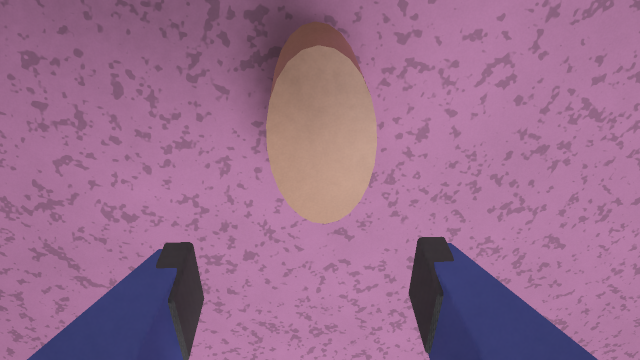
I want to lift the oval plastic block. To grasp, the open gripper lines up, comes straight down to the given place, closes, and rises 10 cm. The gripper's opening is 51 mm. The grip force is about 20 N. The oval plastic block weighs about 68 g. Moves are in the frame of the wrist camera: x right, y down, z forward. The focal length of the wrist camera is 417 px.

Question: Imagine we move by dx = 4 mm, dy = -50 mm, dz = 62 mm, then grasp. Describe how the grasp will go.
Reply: It's held firmly, and lifts cleanly.

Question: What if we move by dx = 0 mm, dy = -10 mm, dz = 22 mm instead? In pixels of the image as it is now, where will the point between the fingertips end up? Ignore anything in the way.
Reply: [309, 219]

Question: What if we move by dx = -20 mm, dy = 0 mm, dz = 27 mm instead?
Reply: [244, 250]

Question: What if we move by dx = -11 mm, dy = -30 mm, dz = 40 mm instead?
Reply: [278, 154]

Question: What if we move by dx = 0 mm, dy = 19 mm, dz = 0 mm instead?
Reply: [306, 349]
